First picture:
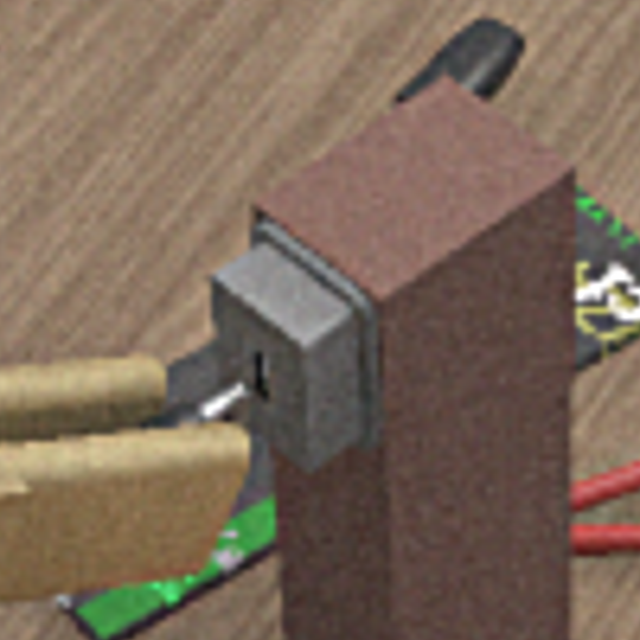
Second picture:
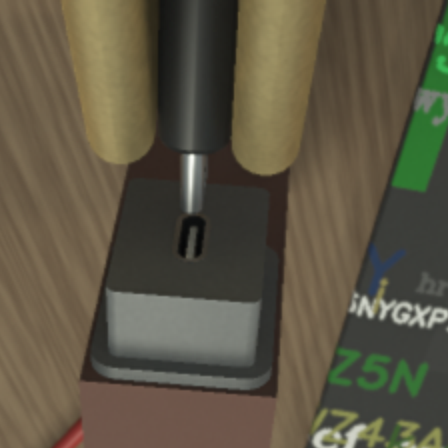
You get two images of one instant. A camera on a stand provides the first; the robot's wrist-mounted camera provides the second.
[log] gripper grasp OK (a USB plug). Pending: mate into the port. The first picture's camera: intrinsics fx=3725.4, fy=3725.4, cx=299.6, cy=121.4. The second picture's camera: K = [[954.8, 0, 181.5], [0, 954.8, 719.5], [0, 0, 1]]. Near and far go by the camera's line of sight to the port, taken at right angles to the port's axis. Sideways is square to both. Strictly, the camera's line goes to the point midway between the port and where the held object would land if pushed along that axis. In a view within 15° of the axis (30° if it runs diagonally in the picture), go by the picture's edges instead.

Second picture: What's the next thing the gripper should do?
Shift the USB plug 3.1 mm toward the viewer. Then push it straight in.
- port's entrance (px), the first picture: (260, 375)
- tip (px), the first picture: (243, 407)
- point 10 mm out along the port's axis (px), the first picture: (195, 419)
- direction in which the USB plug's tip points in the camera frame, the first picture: [0.74, -0.48, 0.46]
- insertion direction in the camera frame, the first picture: [0.74, -0.48, 0.46]
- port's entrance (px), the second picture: (191, 237)
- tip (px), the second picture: (193, 194)
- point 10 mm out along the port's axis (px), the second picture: (195, 143)
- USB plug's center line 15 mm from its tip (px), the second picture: (199, 40)
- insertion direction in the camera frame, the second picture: [-0.03, 0.53, 0.84]
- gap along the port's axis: 3.0 mm
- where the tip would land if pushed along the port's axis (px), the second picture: (192, 221)
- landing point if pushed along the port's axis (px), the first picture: (263, 394)
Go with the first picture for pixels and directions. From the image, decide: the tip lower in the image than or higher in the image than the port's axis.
lower
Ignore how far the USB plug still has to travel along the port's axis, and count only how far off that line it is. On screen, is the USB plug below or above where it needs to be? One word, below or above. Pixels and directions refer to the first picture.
below
